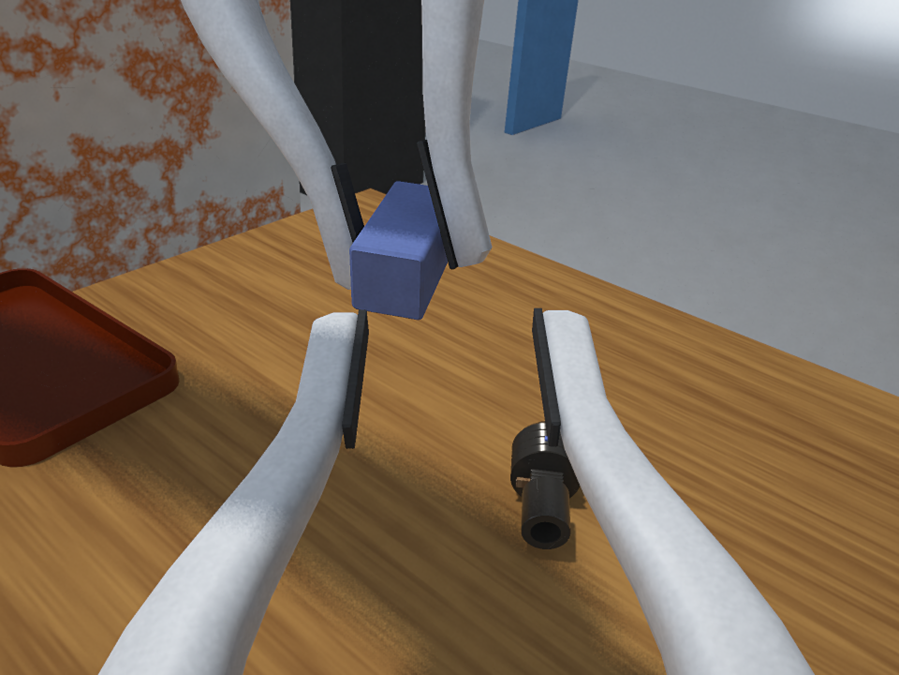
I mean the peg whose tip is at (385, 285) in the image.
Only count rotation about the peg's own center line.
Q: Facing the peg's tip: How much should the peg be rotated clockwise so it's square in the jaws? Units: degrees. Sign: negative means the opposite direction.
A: -23
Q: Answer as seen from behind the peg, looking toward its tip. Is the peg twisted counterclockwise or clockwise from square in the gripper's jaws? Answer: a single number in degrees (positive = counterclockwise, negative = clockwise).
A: 23
